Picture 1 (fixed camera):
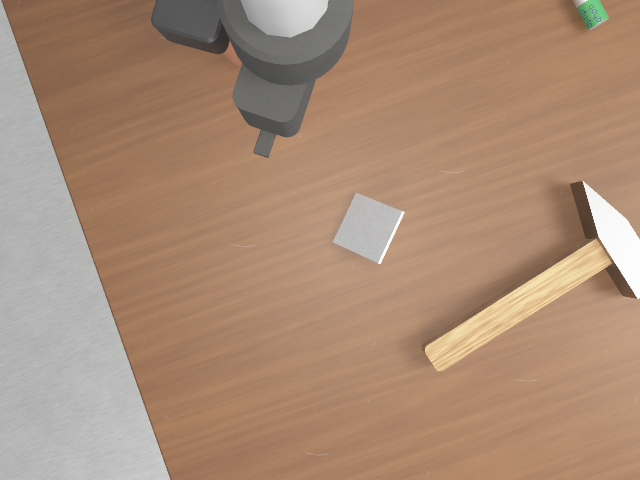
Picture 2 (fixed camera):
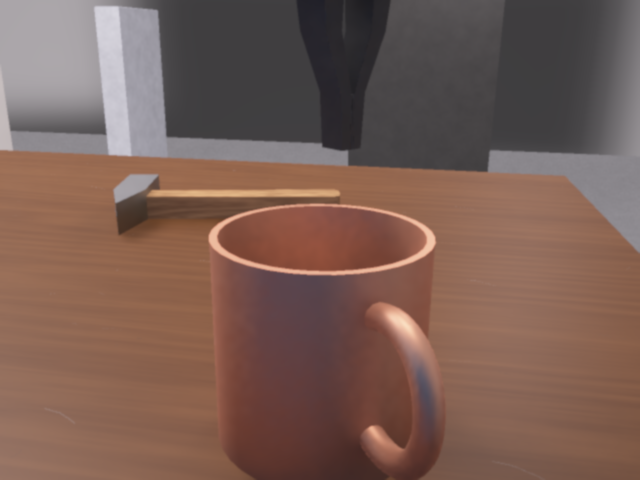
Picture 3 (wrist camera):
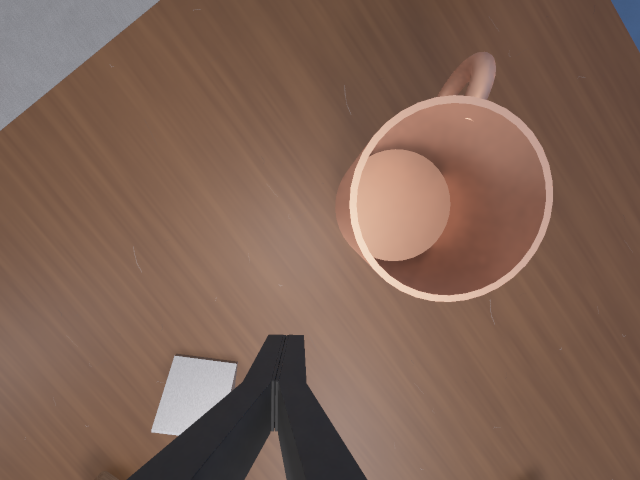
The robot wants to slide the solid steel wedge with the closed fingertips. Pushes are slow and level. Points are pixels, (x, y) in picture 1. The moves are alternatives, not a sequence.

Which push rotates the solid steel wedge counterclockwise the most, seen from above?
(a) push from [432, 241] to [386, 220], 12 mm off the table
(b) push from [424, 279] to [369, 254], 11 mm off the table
(a)
